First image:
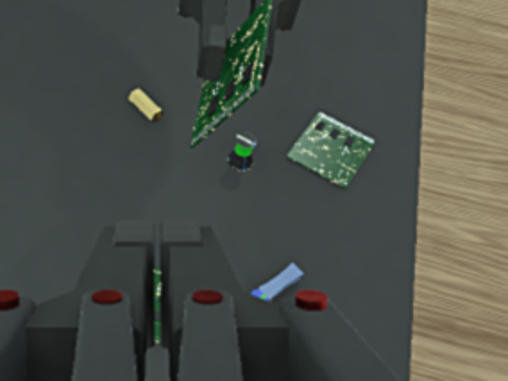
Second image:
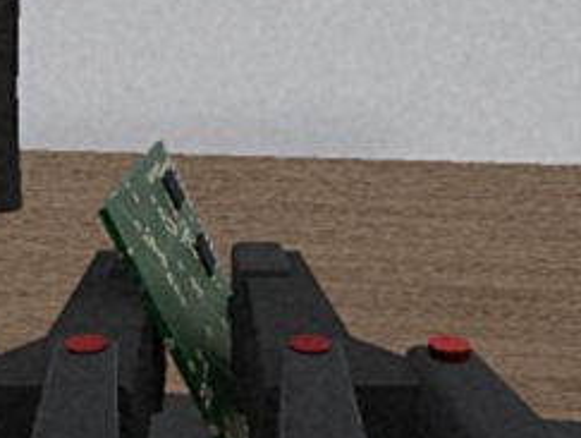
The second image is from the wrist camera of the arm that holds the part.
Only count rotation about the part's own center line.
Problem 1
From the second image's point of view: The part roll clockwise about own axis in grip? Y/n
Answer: No
